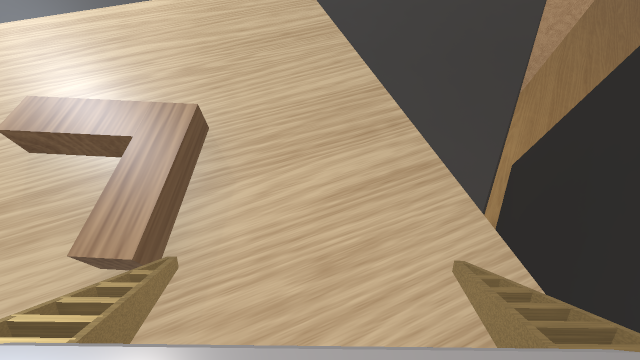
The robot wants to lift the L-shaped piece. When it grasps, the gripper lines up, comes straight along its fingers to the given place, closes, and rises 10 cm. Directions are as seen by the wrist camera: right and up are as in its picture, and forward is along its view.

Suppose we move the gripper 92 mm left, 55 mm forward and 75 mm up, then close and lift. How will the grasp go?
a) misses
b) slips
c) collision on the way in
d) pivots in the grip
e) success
a

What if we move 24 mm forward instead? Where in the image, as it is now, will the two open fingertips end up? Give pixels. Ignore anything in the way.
[205, 245] and [427, 249]

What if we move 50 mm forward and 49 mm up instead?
[226, 143] and [408, 146]

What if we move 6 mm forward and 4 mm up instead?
[186, 245] and [445, 249]
